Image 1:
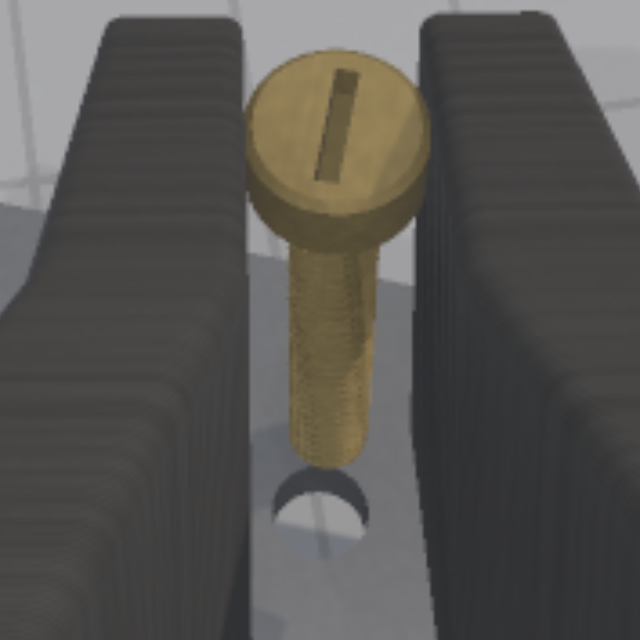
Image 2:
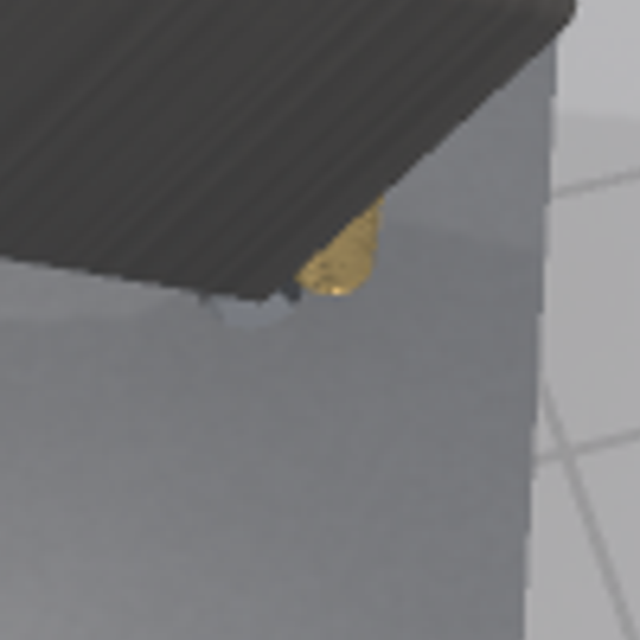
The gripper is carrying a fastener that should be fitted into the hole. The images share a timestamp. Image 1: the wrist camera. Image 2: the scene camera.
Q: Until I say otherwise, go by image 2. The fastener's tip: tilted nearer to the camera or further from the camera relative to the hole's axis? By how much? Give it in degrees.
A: Can't tell exactly from this view: somewhere between 6 degrees nearer and 24 degrees further. I'd look again from closer, or from another side.
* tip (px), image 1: (328,433)
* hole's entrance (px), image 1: (320,512)
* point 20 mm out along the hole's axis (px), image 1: (331,360)
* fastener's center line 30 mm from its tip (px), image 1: (336,137)
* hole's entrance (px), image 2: (249,281)
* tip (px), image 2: (329,260)
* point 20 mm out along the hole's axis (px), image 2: (257,10)
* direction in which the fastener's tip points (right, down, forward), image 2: [-0.11, 0.72, 0.68]
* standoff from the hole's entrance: 2 mm
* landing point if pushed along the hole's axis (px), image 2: (328,281)
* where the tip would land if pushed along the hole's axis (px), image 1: (327,445)

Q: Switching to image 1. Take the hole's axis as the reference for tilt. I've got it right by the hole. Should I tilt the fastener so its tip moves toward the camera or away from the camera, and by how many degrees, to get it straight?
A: Tip away from the camera, 2°

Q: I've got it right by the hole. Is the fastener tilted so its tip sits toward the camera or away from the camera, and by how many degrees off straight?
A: Tip toward the camera, 2°
